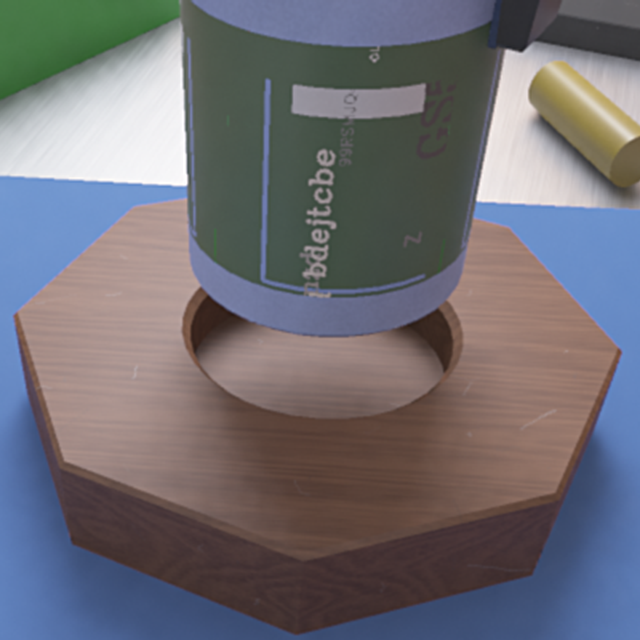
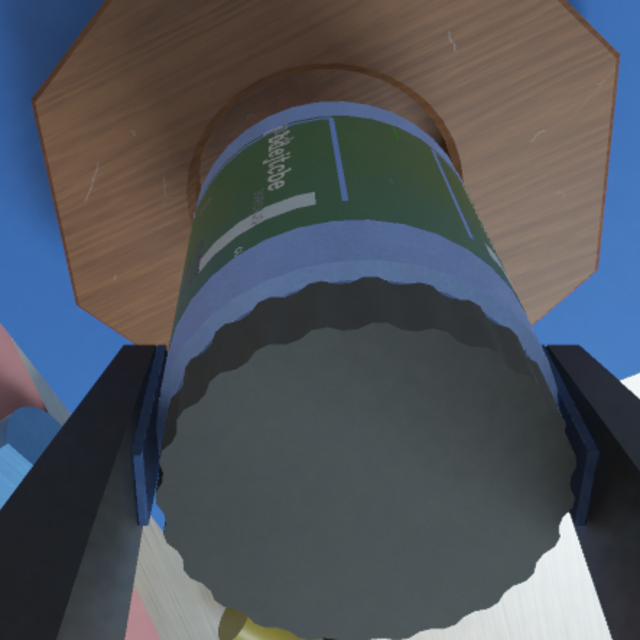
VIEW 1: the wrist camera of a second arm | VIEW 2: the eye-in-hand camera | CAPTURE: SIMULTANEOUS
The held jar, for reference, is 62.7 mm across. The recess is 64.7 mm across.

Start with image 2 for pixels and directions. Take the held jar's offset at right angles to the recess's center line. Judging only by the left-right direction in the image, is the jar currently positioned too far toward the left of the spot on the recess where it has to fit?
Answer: No
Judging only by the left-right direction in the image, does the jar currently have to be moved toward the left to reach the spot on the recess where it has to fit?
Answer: Yes
